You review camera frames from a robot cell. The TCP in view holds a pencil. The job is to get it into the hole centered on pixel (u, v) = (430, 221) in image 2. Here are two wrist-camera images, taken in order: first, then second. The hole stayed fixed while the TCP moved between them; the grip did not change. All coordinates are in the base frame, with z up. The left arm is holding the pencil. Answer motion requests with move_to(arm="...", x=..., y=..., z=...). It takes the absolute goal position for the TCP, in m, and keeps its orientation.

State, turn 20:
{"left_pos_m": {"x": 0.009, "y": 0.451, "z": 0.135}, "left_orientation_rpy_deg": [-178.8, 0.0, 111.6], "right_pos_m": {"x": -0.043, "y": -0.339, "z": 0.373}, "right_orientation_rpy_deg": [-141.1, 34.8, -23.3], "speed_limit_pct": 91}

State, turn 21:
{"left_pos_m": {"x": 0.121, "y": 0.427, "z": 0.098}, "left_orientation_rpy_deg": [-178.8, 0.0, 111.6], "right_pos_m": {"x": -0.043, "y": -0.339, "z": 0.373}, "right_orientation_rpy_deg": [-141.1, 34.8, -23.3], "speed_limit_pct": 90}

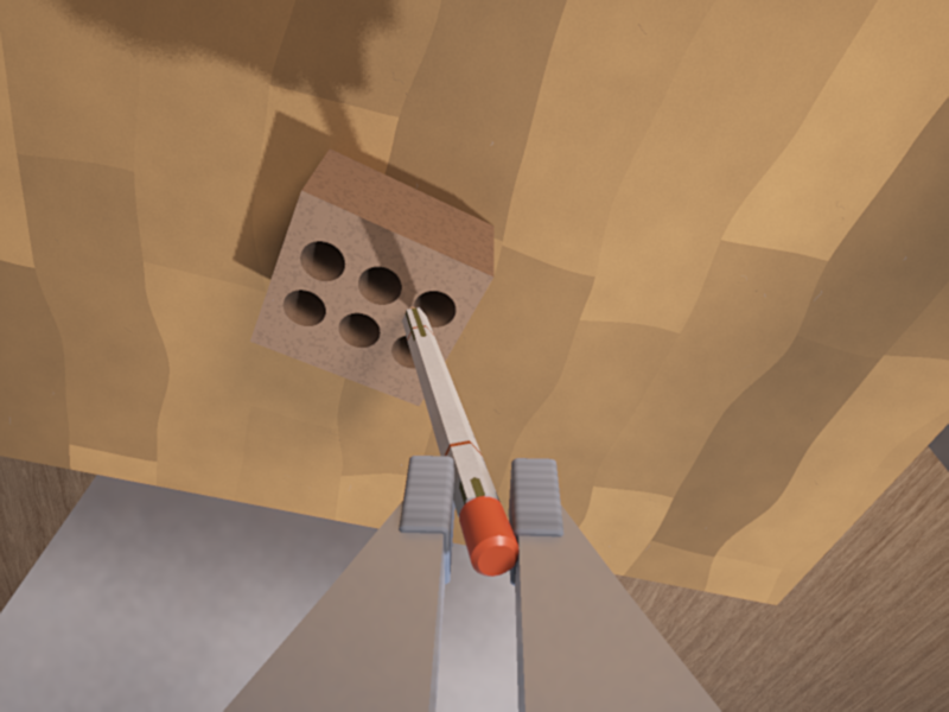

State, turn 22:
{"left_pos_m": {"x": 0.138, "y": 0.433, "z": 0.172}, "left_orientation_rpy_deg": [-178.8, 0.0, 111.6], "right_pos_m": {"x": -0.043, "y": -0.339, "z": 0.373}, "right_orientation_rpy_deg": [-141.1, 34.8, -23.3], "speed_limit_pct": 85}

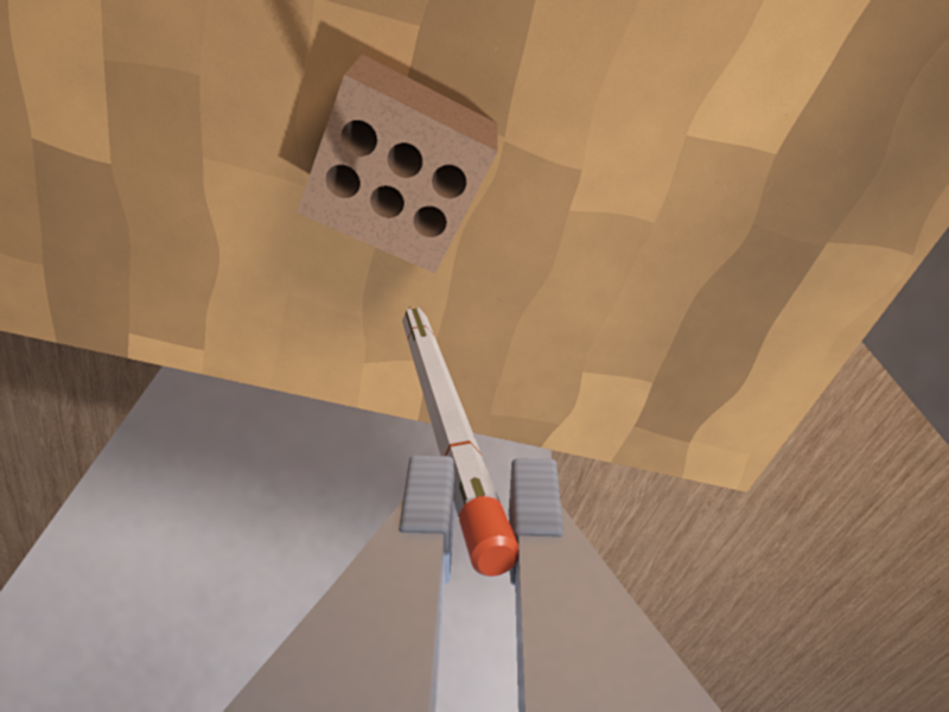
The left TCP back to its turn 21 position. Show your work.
Now at {"x": 0.138, "y": 0.433, "z": 0.172}
Move by {"x": -0.017, "y": -0.006, "z": -0.074}
x: 0.138 - 0.017 = 0.121
y: 0.433 - 0.006 = 0.427
z: 0.172 - 0.074 = 0.098
Answer: move_to(arm="left", x=0.121, y=0.427, z=0.098)
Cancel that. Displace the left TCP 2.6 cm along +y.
move_to(arm="left", x=0.138, y=0.459, z=0.172)
